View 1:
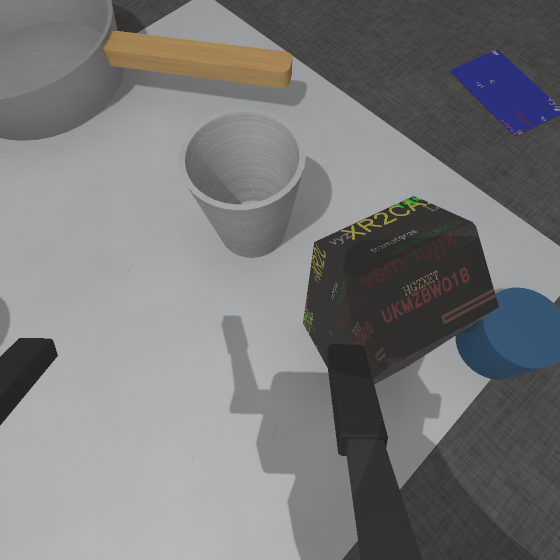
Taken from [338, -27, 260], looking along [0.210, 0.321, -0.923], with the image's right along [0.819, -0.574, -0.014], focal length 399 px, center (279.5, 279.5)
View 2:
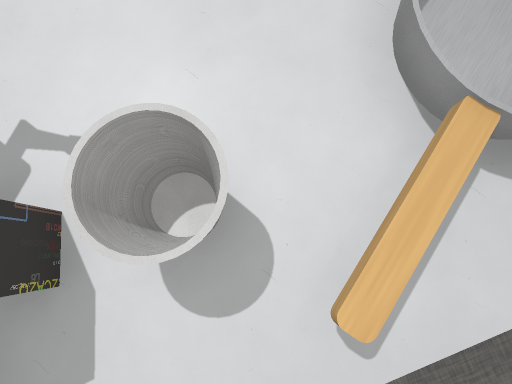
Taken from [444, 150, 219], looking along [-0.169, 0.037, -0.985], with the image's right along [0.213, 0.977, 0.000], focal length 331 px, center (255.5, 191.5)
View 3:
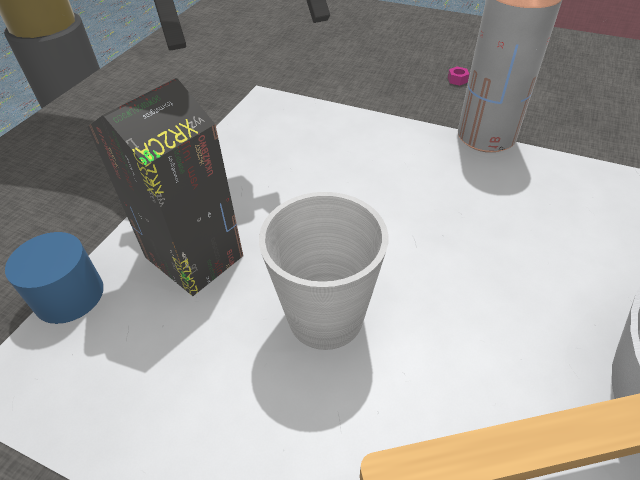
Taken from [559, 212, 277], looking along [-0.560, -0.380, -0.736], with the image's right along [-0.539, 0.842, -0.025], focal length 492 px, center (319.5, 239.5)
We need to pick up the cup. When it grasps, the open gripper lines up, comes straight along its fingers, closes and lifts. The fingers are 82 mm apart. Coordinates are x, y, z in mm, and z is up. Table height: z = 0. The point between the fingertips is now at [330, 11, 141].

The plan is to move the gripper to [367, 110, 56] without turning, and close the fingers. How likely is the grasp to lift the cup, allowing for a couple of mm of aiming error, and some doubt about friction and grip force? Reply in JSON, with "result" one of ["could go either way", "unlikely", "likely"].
{"result": "unlikely"}
